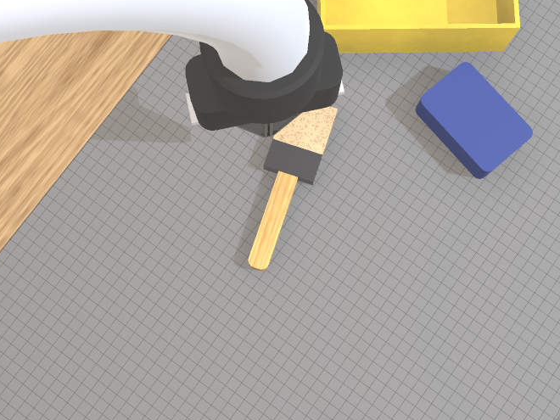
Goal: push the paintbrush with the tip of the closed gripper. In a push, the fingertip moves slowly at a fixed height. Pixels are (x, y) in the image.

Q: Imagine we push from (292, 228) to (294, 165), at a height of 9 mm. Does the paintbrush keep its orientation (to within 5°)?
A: Yes
